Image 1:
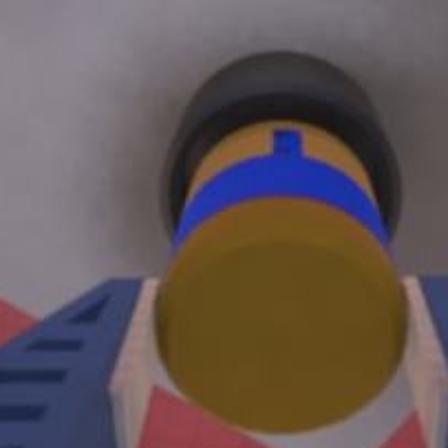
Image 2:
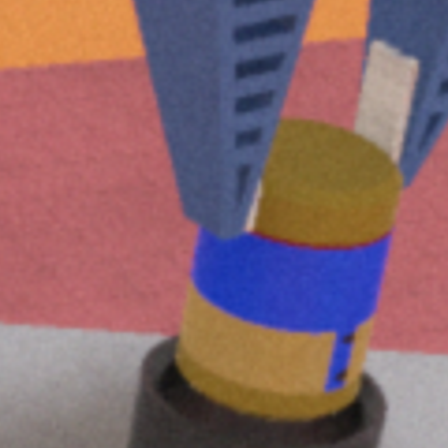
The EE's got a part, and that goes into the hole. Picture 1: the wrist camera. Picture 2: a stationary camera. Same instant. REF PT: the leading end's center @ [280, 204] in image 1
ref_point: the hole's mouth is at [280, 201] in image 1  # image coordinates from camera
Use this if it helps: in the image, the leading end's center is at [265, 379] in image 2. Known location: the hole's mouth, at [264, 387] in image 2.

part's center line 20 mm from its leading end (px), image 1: [281, 255]
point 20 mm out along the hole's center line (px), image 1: [281, 251]
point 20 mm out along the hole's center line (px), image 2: [284, 287]
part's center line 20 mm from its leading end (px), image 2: [285, 279]
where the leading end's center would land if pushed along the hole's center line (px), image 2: [264, 387]
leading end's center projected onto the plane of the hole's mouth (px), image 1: [280, 201]
